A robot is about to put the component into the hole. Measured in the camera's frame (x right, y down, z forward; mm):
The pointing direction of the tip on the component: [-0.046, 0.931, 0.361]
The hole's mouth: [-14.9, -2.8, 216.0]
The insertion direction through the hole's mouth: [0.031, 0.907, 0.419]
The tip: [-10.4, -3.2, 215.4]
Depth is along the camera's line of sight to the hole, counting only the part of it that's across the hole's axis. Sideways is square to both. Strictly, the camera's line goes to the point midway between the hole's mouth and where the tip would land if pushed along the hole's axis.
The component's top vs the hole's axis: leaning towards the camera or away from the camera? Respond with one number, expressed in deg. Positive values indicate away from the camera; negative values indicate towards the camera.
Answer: +3.2
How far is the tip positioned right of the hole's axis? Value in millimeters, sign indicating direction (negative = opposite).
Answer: +4.4
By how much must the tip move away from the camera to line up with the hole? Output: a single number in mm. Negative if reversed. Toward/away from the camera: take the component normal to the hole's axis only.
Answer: +0.7
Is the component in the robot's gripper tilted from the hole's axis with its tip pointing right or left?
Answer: left
